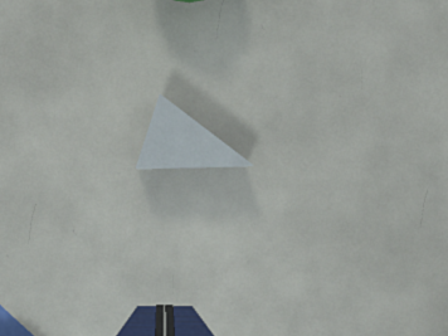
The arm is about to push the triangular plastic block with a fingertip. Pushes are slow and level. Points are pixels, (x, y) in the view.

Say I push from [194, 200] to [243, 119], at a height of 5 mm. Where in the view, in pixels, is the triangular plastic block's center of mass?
[182, 144]

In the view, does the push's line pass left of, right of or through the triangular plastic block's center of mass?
Right of it

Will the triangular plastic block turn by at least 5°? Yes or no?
Yes
